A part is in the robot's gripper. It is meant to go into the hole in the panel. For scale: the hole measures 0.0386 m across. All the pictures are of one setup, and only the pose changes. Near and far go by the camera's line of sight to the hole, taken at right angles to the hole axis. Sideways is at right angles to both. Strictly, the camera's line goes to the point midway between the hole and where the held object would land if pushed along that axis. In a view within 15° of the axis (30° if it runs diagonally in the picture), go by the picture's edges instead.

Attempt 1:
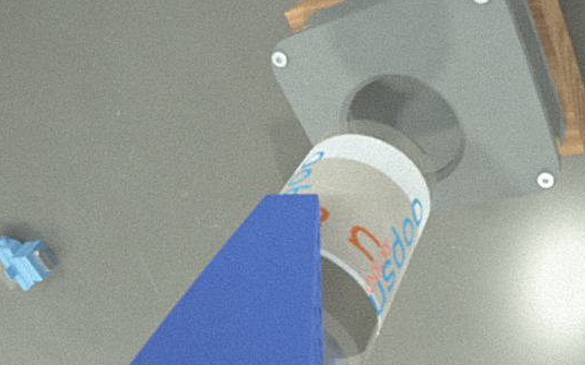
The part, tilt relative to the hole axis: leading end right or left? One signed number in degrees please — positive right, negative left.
0

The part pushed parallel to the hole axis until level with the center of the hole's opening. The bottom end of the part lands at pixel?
(402, 127)

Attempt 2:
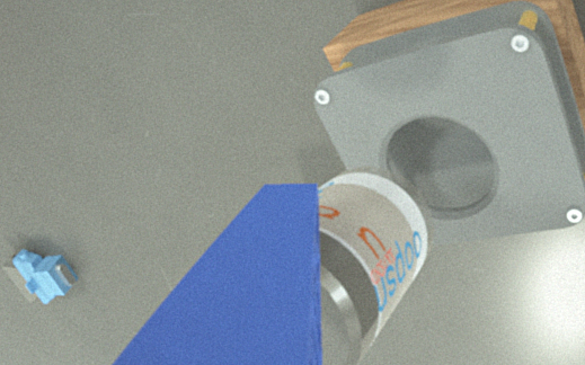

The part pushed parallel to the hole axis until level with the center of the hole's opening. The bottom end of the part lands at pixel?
(407, 164)

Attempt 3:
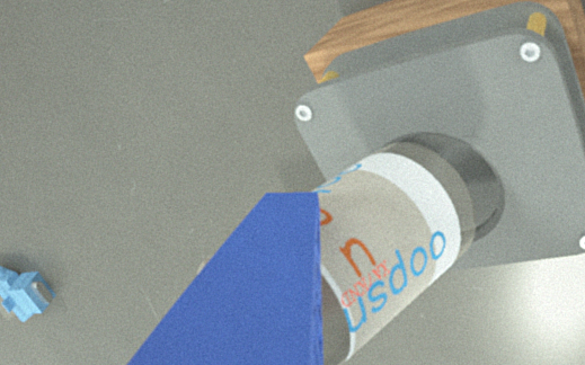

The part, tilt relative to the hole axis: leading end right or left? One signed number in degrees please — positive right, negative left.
21

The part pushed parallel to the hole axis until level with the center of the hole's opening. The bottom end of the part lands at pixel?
(432, 176)

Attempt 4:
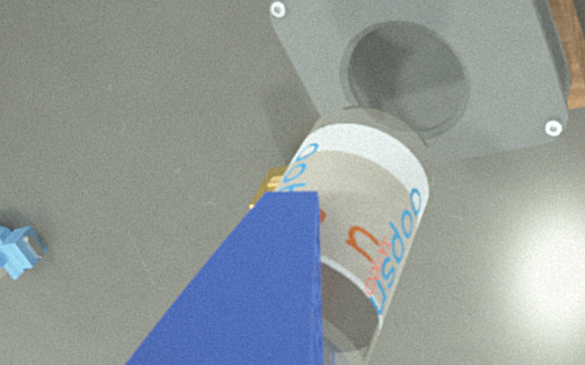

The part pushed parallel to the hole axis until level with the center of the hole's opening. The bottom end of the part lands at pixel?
(402, 105)

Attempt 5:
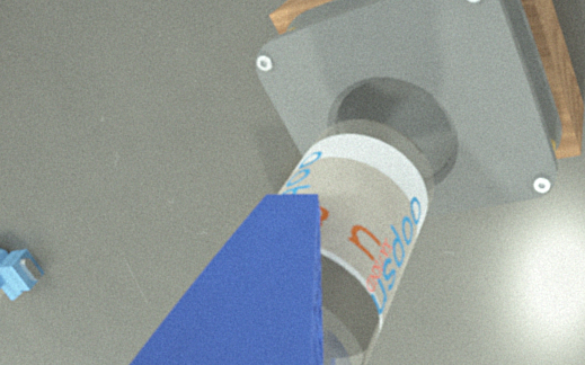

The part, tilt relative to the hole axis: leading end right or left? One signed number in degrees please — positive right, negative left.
0

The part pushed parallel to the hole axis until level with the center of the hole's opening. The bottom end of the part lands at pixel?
(391, 138)

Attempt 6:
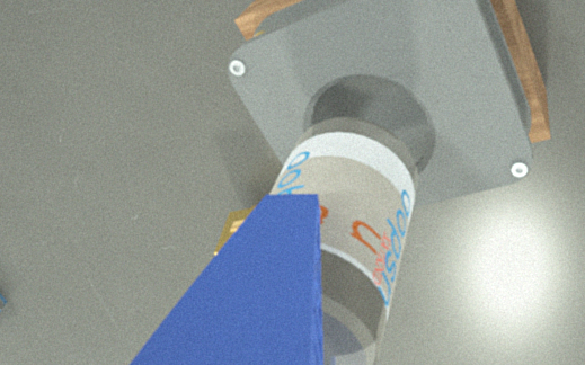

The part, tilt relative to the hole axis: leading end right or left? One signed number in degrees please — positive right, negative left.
0

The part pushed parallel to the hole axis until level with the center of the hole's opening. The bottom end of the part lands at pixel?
(368, 134)

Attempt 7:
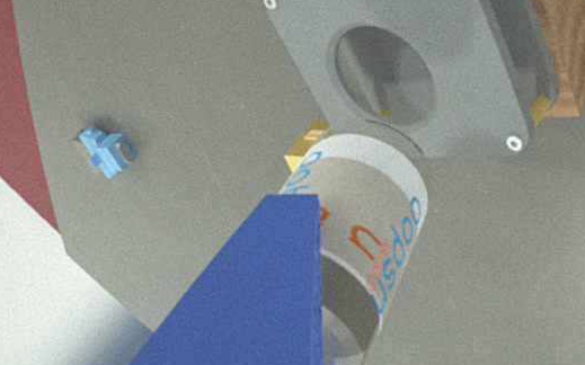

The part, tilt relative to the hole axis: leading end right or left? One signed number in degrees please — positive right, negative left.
-7

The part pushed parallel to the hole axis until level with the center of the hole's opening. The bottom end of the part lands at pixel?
(427, 110)

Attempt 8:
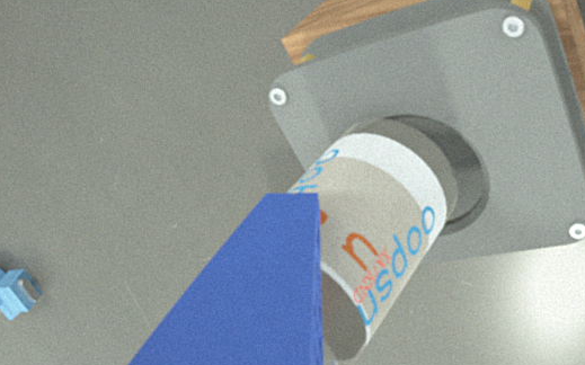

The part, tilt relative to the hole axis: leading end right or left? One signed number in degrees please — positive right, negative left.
9

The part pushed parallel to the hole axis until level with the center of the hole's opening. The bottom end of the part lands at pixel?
(402, 165)
